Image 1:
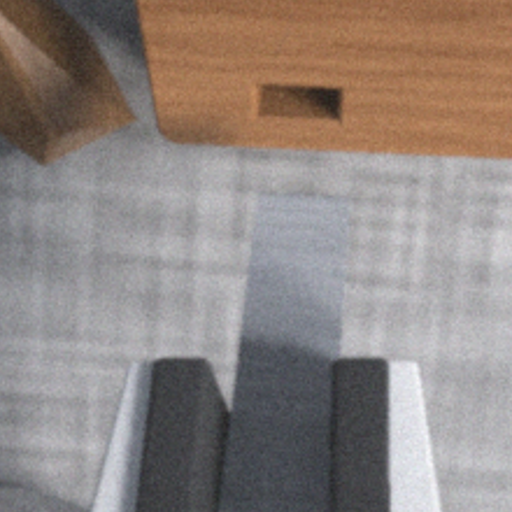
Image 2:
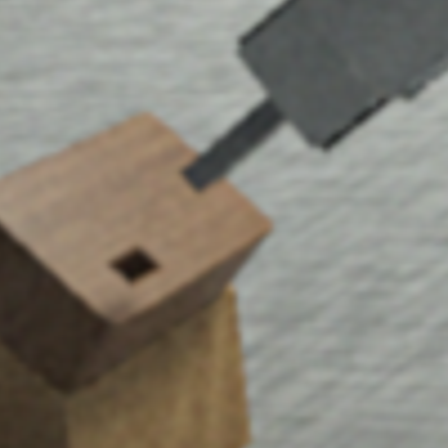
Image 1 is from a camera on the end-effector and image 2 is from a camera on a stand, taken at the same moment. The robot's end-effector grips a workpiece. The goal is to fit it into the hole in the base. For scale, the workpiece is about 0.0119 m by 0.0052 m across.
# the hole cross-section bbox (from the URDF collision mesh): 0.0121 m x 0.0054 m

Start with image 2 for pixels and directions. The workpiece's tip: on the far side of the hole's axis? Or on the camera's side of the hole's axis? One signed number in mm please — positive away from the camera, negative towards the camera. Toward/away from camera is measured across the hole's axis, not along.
2.3
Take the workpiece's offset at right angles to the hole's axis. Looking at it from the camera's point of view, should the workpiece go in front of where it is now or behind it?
front
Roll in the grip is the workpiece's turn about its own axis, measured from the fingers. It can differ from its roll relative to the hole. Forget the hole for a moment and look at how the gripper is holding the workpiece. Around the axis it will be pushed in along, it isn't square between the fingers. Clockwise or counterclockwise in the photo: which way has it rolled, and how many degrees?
clockwise, 3 degrees
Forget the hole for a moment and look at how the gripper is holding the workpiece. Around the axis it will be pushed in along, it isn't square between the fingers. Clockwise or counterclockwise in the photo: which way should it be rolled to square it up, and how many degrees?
counterclockwise, 3 degrees
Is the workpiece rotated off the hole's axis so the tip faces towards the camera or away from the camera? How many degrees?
Away, 4 deg
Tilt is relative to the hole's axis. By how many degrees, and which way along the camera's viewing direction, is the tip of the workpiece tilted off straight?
4° away from the camera
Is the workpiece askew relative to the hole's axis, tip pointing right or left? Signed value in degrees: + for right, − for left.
-10
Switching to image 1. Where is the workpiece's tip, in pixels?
(304, 204)
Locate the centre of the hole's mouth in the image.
(297, 105)
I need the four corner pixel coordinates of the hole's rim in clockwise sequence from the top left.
(255, 87), (338, 91), (337, 122), (257, 118)
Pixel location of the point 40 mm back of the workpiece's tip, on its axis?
(278, 496)
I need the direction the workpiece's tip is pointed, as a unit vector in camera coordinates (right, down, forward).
[0.04, -0.90, 0.44]
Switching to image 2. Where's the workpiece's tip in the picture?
(201, 176)
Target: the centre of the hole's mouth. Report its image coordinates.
(135, 265)
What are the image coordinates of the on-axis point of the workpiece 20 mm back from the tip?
(273, 114)
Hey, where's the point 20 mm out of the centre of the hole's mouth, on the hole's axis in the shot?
(191, 190)
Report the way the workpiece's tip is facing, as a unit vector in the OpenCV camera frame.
[-0.71, 0.54, 0.45]
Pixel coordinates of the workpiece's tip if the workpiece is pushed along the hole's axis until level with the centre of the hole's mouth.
(137, 259)
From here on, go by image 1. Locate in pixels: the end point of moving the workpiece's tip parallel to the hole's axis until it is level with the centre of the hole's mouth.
(312, 101)
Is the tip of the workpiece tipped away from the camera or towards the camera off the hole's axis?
Towards
